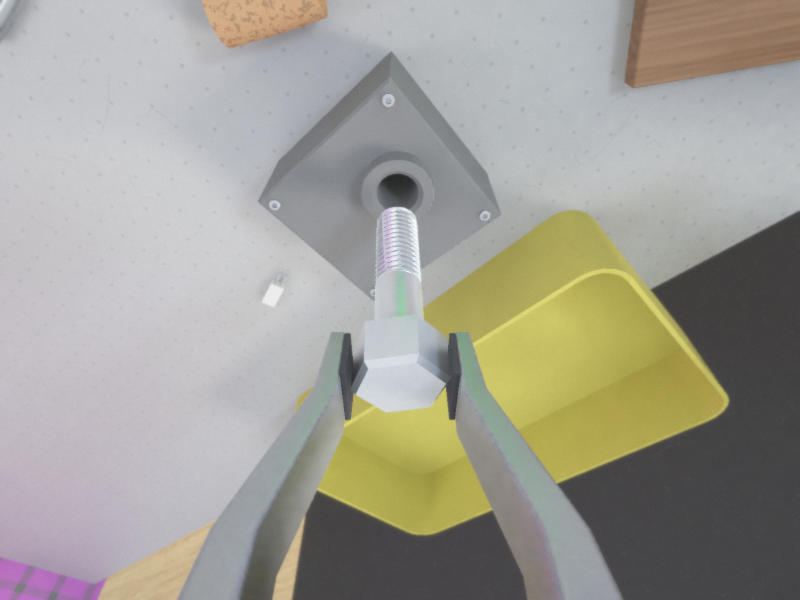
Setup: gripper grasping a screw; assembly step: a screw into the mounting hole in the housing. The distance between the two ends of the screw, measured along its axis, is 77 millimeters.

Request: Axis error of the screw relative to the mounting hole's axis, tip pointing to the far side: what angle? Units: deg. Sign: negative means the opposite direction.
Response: -5.8
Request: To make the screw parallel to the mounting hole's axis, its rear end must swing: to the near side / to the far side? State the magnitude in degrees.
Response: Near side, 5.8°
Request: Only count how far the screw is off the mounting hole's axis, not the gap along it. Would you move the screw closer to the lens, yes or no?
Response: Yes
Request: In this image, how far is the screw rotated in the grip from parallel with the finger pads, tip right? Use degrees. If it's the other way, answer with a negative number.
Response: -0.9
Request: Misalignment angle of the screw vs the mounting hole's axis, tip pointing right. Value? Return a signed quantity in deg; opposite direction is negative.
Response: -1.0
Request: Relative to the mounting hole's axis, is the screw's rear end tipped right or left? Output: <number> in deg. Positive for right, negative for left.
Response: 1.0
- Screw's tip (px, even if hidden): (397,222)
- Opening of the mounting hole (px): (397,195)
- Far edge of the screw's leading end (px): (396,237)
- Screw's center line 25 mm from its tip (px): (397,264)
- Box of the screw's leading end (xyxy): [378, 207, 415, 237]
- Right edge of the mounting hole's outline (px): (418,195)
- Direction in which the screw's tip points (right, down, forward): [-0.02, -0.71, 0.70]
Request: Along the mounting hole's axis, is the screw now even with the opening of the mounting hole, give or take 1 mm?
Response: No
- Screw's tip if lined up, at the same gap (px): (397,212)
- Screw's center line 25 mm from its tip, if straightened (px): (396,259)
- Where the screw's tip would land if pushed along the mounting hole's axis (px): (397,205)
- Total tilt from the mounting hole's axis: 5.8°
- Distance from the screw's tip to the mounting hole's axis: 5 mm
